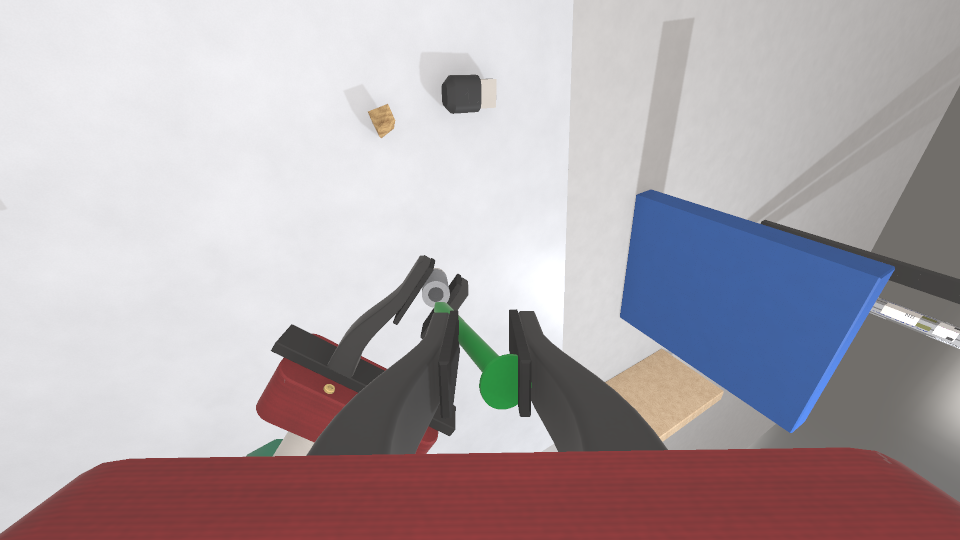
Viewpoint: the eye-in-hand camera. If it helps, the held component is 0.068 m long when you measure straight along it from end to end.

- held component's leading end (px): (436, 303)
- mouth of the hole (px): (435, 294)
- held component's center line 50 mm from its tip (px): (480, 352)
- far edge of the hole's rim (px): (436, 301)
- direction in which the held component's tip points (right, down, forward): [-0.35, -0.18, 0.92]
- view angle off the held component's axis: 20.8°
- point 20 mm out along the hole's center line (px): (436, 309)
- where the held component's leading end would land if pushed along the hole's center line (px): (435, 291)
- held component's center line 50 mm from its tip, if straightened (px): (439, 361)

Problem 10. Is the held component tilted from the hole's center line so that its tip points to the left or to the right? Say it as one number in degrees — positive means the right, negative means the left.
-12.8

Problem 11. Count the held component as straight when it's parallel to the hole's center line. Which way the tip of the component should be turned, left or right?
It should be turned to the right.
